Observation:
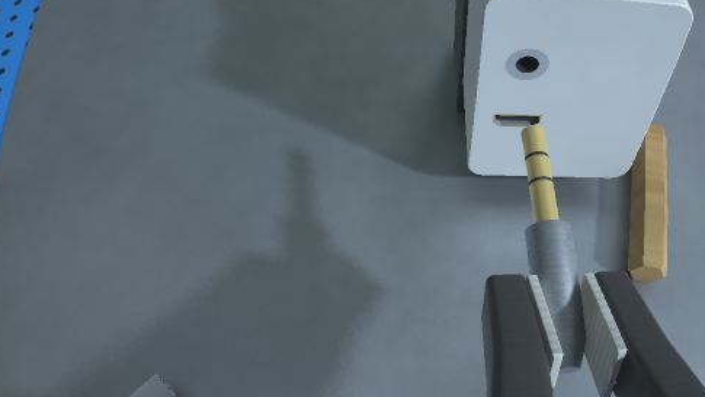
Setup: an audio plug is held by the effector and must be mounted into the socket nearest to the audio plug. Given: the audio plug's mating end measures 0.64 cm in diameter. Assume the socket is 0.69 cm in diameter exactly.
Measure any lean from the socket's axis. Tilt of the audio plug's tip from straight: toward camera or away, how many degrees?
Toward, 6°
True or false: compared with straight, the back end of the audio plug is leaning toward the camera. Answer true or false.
false
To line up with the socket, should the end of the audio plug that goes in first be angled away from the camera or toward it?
away
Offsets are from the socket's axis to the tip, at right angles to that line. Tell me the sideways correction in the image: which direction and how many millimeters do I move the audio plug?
Right, 1.4 mm
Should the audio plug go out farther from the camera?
No
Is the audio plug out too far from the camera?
Yes
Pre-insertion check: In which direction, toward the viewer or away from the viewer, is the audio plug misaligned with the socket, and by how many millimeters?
Away from the viewer, 3.0 mm
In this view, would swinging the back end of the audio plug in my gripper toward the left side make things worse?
No
